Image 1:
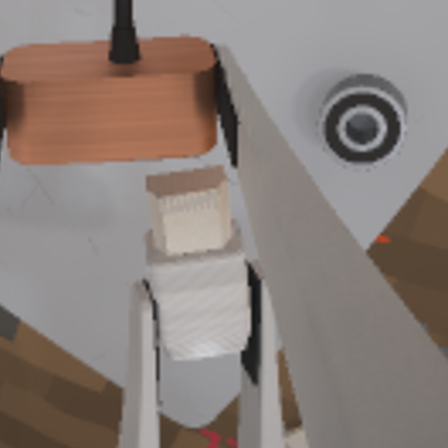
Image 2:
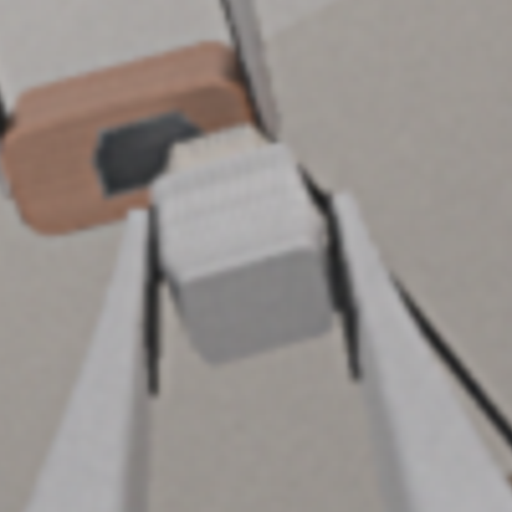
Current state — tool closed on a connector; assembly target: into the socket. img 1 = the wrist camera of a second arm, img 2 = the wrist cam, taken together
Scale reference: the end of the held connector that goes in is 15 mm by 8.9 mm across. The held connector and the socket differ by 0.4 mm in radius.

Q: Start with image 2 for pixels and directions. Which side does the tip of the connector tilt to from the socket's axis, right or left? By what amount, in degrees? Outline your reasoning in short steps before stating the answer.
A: Tip at [219, 162]
30 mm back along its center line: [247, 266]
If it were straight, that would be at [224, 267]
The difference has a component of 22.3 px right
At about 8.51 px/mm, that's 22.3 / 8.51 = 2.6 mm
Its back end leans asin(2.6 / 30) = 5° that way, so its tip points left
So: 5° left
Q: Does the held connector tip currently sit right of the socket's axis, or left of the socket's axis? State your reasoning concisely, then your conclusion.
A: Tip at [219, 162], socket at [149, 153]
Gap along the axis ≈ 9.3 mm
Pushed straight in, it lands at [217, 135]
Its miss has a component of 68.6 px right
Scale that way ≈ 6.94 px/mm
Offset = 68.6 / 6.94 = 9.9 mm
So: right
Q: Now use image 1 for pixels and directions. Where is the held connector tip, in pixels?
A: [186, 181]
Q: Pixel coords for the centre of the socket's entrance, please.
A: [129, 141]
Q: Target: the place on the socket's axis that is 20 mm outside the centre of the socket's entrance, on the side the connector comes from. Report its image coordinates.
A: [133, 232]
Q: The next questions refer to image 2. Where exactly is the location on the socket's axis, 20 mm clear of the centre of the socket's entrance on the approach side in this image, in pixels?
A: [145, 215]
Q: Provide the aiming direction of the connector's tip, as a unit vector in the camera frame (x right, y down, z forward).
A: [-0.10, -0.26, 0.96]
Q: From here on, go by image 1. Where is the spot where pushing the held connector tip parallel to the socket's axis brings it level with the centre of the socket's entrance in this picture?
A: [185, 137]
